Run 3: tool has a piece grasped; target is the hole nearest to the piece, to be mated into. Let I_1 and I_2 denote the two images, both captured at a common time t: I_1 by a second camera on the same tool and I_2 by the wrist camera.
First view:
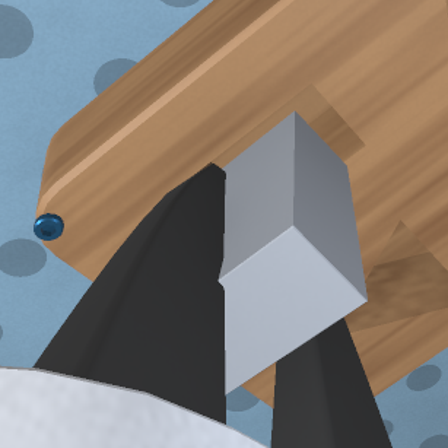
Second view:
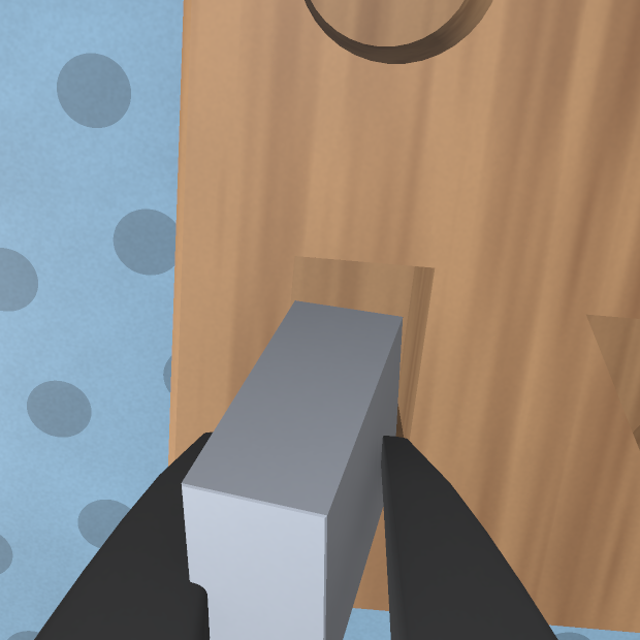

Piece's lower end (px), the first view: (269, 178)
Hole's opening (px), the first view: (277, 162)
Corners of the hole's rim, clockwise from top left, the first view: (186, 180), (311, 83), (366, 145), (247, 234)
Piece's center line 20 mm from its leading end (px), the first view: (263, 239)
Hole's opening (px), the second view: (353, 360)
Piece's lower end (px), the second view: (346, 387)
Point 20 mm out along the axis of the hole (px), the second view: (359, 438)
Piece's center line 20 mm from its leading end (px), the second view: (305, 481)
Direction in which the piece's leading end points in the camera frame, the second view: [0.30, -0.42, 0.85]
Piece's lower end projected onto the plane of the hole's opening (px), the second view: (345, 375)
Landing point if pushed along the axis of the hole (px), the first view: (265, 167)

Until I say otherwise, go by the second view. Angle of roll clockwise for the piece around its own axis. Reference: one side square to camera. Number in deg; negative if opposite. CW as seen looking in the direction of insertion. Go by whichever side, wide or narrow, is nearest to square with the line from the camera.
-18

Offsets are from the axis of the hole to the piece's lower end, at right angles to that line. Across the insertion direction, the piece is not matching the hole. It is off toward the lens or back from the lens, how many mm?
Back from the lens, 2.4 mm.

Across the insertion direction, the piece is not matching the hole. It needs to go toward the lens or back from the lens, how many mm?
Toward the lens, 2.4 mm.

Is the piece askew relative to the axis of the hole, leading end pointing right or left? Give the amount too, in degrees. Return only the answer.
16° right

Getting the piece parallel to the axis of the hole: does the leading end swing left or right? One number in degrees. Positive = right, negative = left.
-16

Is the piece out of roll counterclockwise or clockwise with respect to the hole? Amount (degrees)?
4° counterclockwise

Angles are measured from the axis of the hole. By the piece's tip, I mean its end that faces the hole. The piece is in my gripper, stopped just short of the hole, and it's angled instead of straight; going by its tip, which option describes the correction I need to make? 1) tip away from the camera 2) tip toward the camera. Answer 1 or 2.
1

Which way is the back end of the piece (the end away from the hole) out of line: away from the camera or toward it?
Away from the camera
